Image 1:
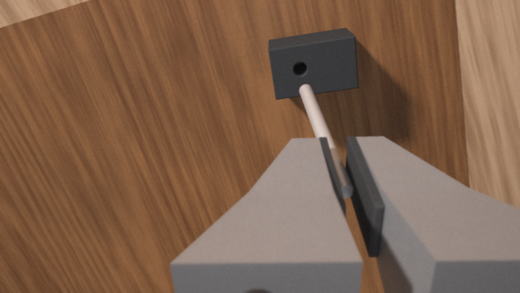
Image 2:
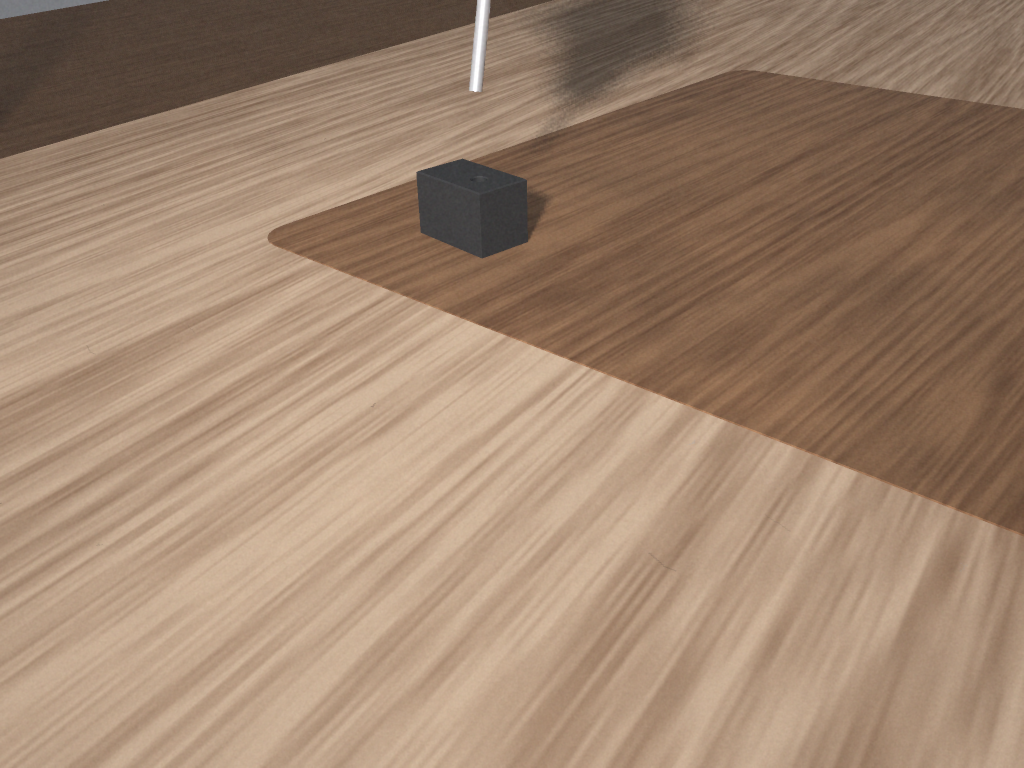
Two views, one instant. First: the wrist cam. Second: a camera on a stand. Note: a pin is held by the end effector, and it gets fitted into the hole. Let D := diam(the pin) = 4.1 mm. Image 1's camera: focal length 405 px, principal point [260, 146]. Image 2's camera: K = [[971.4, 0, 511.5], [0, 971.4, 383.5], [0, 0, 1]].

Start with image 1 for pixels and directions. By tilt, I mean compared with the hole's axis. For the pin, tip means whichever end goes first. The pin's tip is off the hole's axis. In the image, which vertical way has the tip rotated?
Up
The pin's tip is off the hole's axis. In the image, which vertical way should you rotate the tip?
Down
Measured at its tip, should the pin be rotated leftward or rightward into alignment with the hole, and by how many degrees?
Rightward, 8°
